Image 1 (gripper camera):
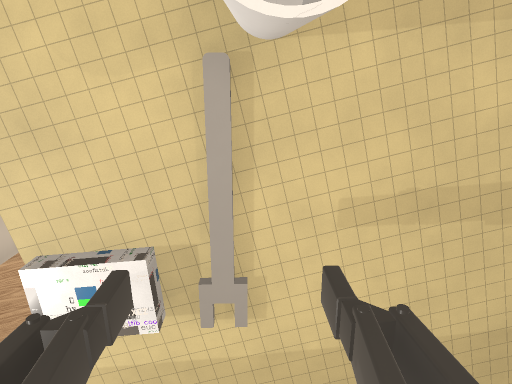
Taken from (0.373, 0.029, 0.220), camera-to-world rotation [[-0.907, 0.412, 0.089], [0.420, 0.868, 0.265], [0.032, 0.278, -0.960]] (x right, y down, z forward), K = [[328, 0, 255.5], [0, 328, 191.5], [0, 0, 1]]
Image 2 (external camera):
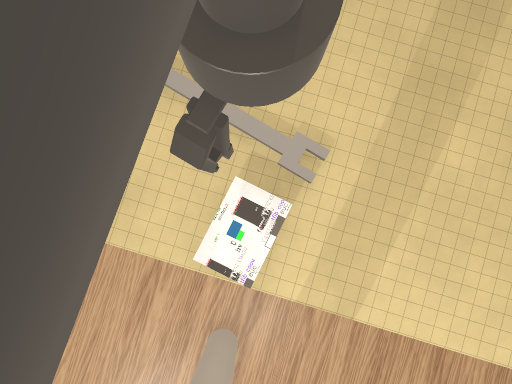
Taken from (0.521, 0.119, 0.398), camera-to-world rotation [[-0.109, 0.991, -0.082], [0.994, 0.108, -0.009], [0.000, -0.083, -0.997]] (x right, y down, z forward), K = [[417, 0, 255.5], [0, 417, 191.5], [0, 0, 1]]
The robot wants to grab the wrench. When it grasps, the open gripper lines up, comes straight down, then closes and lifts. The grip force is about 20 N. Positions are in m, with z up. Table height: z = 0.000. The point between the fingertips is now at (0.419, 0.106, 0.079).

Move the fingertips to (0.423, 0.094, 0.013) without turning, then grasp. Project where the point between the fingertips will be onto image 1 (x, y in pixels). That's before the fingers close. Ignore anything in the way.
(219, 220)

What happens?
The fingers miss it, and close on air.

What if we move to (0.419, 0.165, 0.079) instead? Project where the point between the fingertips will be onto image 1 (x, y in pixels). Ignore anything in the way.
(276, 374)

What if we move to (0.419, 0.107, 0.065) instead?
(229, 274)

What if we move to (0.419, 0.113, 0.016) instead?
(236, 242)

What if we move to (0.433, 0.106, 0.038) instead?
(210, 258)

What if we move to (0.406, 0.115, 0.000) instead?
(254, 229)

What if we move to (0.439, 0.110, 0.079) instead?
(194, 308)

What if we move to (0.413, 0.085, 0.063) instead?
(221, 232)
